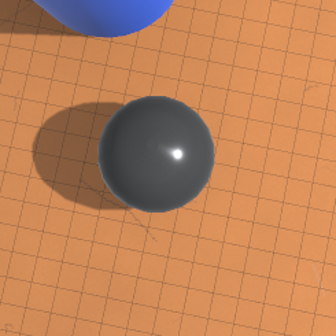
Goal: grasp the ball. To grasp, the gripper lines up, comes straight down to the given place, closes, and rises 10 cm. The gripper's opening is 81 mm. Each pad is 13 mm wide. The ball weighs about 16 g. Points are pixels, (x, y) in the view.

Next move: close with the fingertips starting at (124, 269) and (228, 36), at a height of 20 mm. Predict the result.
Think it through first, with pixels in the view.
Way in: clear.
The fingers overlap it by 17 mm from their tips.
Width at the pads: 36 mm
Once gripped, the pads press on it about 10° from head-on.
Weight: about 16 g
Center of mass: (156, 154), 6 mm horizontally from the middle of where it's gripped
The pads can hold that.
Answer: It's held firmly, and lifts cleanly.
